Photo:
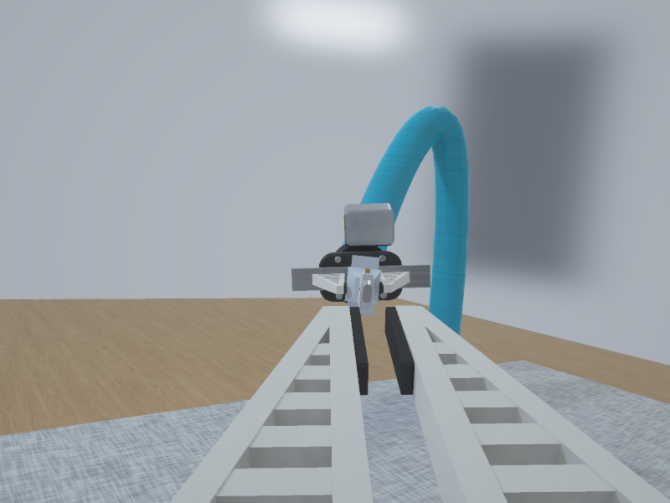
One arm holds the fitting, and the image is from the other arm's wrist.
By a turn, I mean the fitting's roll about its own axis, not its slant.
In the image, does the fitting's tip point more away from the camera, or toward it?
toward
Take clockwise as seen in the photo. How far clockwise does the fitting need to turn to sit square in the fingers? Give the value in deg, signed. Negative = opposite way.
-8
